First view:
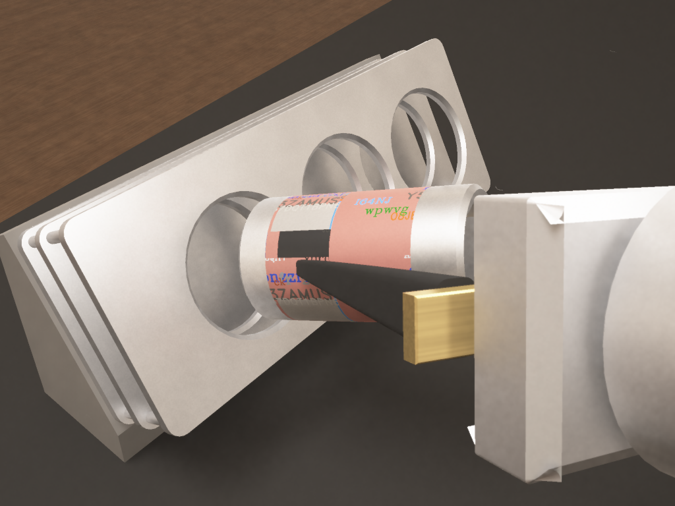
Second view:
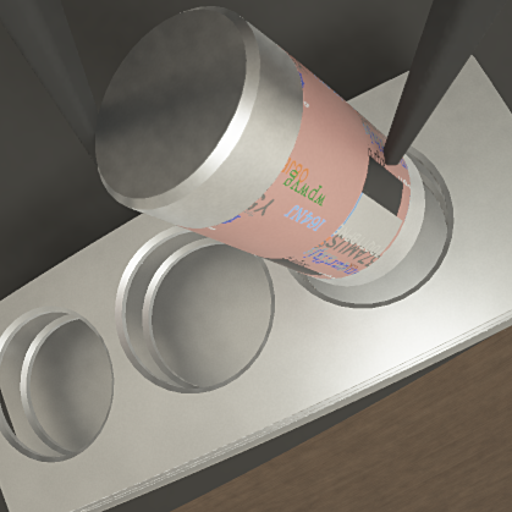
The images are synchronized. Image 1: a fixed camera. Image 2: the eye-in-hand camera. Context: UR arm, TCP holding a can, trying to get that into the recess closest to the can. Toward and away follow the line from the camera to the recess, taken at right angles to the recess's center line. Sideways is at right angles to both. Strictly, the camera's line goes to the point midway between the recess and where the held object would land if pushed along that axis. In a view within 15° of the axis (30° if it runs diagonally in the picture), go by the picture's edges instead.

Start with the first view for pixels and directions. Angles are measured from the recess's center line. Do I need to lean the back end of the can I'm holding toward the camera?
Yes.

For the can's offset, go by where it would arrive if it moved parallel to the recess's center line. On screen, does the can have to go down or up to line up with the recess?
Down

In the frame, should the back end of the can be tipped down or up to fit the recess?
up

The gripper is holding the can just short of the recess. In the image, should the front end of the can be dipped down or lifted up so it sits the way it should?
down
